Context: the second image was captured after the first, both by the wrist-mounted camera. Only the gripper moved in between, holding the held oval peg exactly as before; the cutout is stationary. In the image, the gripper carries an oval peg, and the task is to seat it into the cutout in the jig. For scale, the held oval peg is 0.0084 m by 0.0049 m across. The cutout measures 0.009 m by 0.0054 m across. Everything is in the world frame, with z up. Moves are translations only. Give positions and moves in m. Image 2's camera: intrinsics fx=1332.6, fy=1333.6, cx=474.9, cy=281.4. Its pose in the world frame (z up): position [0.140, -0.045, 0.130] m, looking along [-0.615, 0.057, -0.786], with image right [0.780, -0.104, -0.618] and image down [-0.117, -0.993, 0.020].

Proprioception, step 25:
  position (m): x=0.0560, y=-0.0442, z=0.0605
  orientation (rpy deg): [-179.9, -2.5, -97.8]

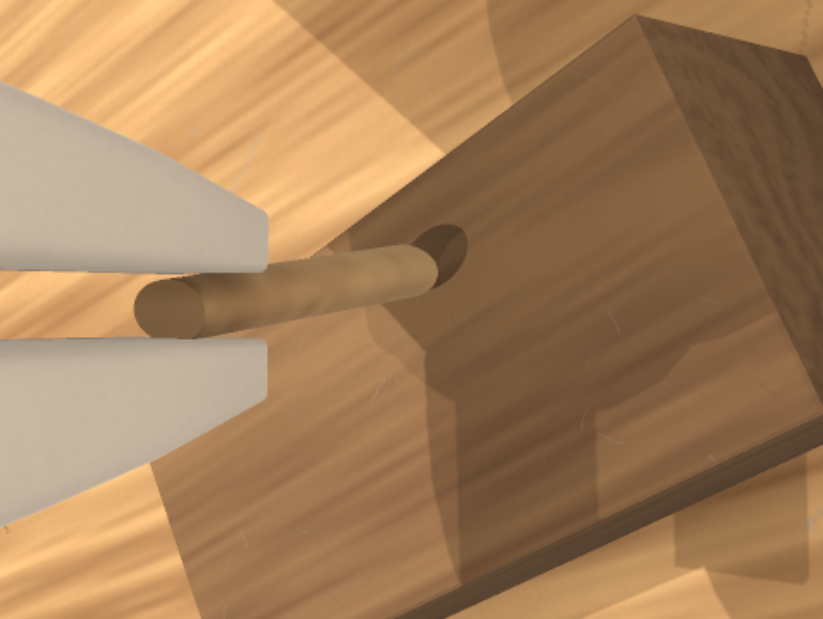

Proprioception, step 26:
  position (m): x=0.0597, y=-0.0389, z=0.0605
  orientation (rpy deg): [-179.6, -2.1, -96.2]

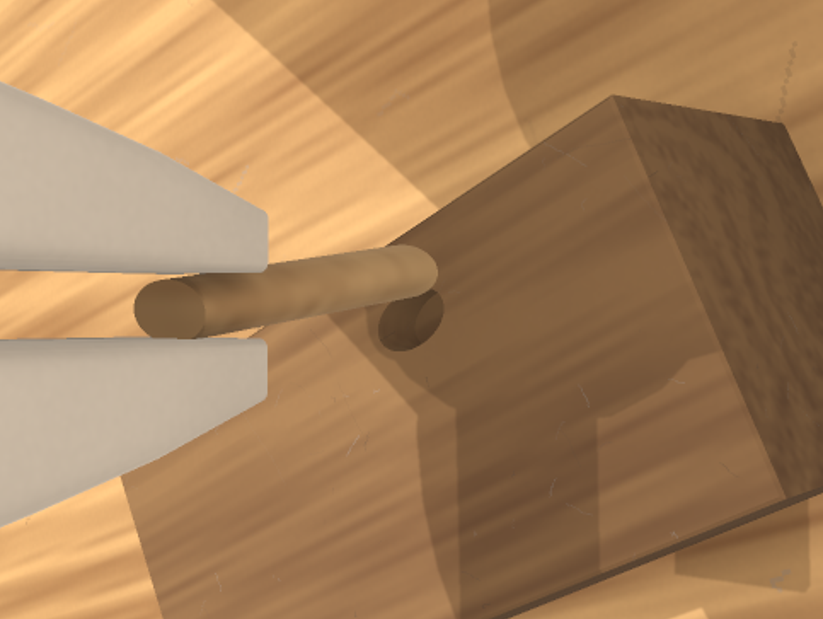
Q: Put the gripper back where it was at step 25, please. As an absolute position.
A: x=0.0560, y=-0.0442, z=0.0605

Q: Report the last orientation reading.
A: [-179.6, -2.1, -96.2]
